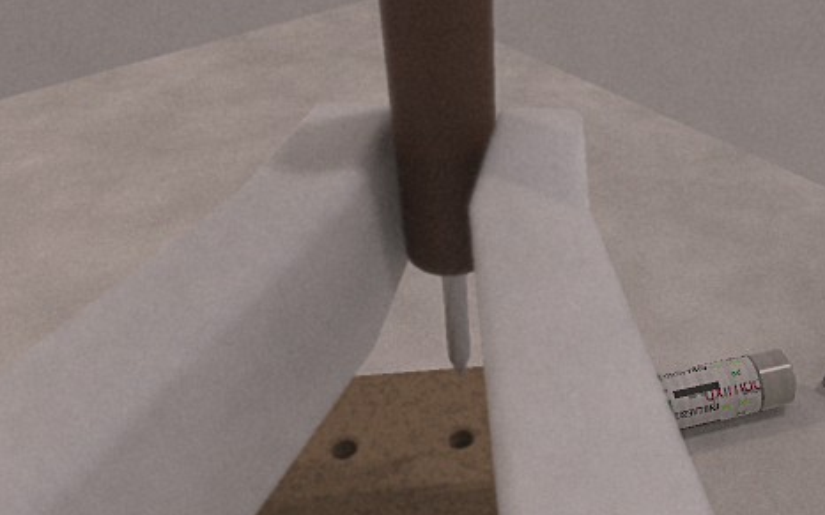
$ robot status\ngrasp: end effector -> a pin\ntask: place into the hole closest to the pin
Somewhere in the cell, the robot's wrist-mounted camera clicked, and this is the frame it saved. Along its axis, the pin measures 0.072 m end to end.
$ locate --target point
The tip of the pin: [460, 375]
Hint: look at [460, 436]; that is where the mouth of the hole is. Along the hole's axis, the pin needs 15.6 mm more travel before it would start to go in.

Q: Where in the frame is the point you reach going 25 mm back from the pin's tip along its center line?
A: [452, 247]

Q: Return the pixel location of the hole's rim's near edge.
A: [461, 446]

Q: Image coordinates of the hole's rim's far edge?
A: [459, 427]

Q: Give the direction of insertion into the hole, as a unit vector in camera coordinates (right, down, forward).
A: [-0.02, 0.87, 0.49]

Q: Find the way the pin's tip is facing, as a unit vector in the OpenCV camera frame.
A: [-0.07, 0.79, 0.61]

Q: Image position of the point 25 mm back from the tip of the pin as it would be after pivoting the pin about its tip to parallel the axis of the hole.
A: [446, 230]

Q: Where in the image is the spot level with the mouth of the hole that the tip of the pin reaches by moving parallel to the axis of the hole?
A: [468, 453]

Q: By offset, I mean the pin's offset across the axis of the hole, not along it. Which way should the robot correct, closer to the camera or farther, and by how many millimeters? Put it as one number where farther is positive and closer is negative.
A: +3.6 mm

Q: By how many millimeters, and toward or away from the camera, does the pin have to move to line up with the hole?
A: 3.6 mm away from the camera.

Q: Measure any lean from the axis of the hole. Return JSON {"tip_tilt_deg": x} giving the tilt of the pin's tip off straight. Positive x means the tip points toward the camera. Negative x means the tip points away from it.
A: {"tip_tilt_deg": -8}

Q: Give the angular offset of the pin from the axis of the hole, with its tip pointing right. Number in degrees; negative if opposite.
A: -1

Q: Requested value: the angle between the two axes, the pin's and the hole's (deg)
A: 9
